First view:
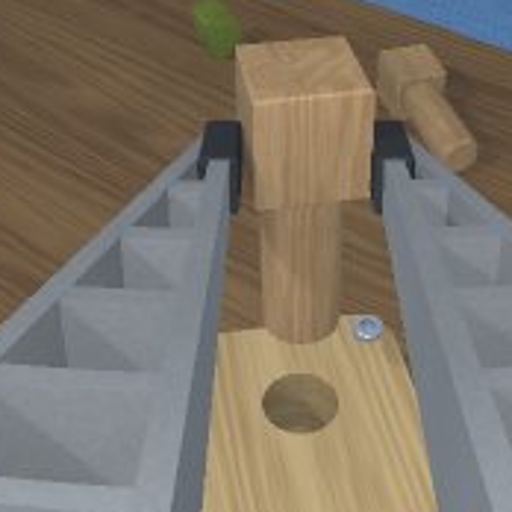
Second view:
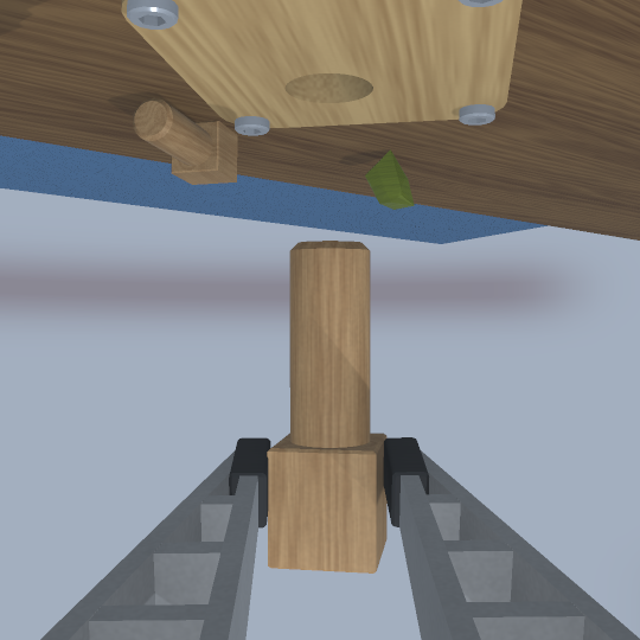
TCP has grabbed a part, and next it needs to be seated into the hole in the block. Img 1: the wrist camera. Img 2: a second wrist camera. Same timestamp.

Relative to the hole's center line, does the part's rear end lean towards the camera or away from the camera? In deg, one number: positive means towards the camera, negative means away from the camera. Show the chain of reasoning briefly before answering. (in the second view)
If it were straight, the part would be seen about 81° from end-on
It's seen about 86° from end-on
Its rear end leans 86 - 81 = 5° away from the camera, so its leading end points towards the camera
Answer: -5

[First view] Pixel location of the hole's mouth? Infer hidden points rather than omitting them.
[300, 402]

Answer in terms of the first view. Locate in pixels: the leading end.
[300, 322]

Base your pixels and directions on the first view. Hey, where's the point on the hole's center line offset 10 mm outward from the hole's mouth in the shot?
[300, 375]

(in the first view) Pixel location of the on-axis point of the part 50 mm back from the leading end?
[301, 92]

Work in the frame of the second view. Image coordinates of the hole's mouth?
[329, 89]

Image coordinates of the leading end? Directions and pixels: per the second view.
[329, 242]

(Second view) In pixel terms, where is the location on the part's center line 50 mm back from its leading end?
[330, 527]

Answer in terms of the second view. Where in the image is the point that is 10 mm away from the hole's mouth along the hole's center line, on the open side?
[329, 143]

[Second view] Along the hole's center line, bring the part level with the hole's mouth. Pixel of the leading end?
[329, 87]

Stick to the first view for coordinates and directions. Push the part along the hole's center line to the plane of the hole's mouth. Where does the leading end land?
[300, 405]
